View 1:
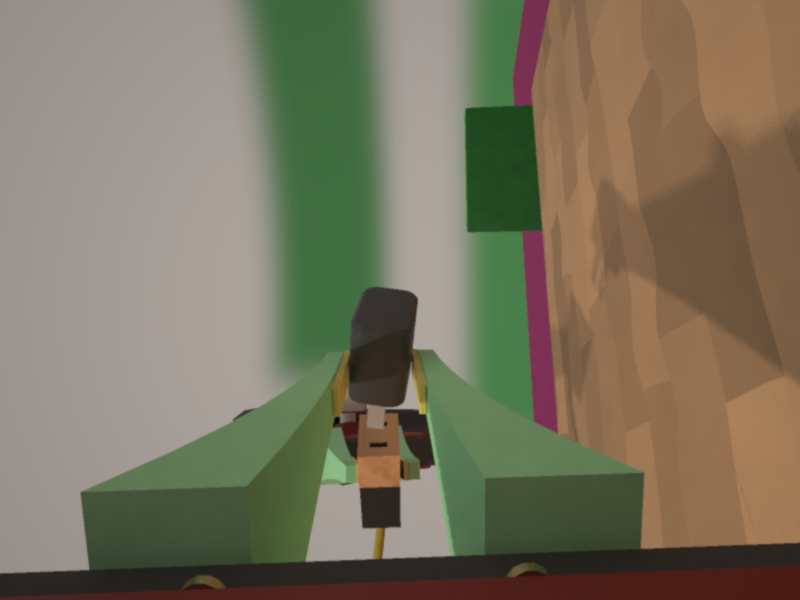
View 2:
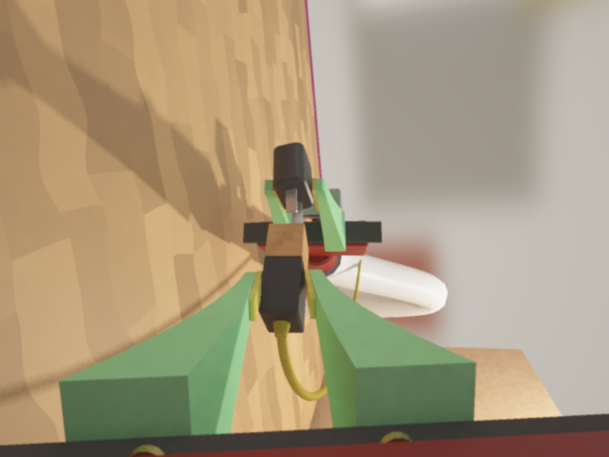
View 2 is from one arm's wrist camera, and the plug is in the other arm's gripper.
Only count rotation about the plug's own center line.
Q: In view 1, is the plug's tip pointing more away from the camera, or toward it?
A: Away
